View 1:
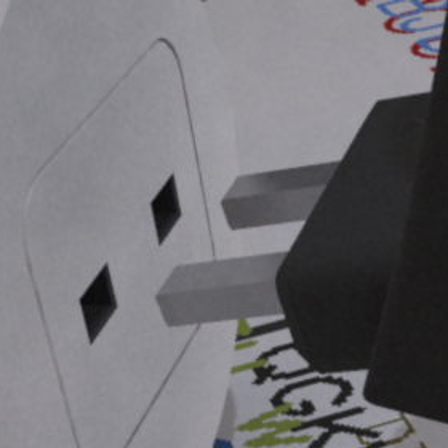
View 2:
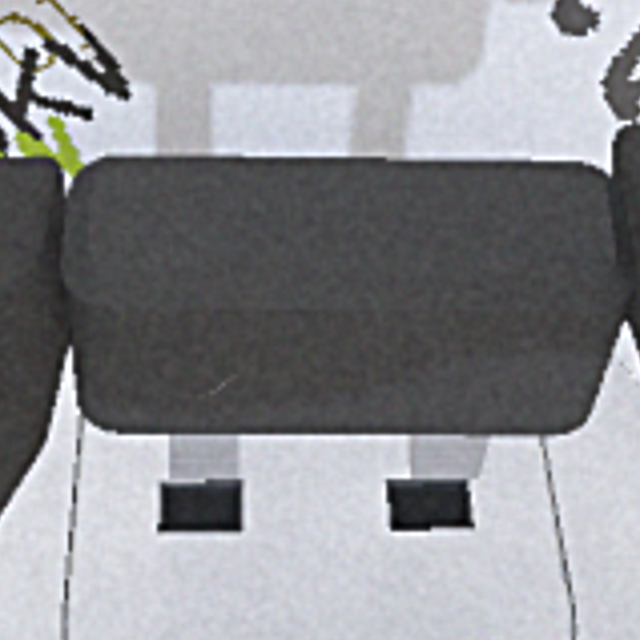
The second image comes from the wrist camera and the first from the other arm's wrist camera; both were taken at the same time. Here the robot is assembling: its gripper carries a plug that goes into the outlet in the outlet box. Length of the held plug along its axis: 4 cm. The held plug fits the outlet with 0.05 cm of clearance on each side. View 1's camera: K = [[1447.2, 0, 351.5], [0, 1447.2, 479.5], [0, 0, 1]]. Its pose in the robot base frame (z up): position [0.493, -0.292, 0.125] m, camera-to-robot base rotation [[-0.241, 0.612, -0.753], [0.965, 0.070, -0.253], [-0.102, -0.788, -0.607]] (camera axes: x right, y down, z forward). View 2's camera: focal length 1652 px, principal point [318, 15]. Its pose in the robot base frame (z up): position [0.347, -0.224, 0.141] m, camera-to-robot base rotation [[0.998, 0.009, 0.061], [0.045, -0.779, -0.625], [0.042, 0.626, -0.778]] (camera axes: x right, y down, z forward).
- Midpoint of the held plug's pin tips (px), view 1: [201, 247]
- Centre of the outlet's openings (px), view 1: [134, 254]
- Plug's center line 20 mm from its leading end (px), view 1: [366, 225]
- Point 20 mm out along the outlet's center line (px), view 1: [299, 259]
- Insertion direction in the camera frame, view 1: [-0.97, -0.07, 0.25]
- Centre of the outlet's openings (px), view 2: [316, 504]
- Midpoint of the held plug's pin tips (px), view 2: [324, 461]
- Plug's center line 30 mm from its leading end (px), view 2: [344, 286]
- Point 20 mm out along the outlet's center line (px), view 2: [326, 370]
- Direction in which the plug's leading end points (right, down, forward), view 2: [-0.05, 0.66, 0.75]
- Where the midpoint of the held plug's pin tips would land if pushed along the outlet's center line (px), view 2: [319, 516]
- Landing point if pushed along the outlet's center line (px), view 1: [131, 245]

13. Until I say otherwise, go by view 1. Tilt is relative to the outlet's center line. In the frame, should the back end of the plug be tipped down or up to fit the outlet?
down

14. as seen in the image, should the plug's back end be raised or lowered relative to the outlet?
it should be lowered.

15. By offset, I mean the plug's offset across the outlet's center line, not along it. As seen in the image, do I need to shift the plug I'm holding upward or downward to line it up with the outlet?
downward

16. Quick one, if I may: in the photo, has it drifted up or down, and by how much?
Up, 1.0 mm

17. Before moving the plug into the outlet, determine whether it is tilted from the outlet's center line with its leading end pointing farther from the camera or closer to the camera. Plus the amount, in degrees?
Farther, 5°

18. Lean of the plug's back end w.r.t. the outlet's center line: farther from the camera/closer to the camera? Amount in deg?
Closer, 5°

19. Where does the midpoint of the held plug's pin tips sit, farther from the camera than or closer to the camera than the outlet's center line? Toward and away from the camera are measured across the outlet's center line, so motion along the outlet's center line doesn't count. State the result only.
Closer

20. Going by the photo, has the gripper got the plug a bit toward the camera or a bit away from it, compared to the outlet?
A bit toward the camera, 0.9 mm.
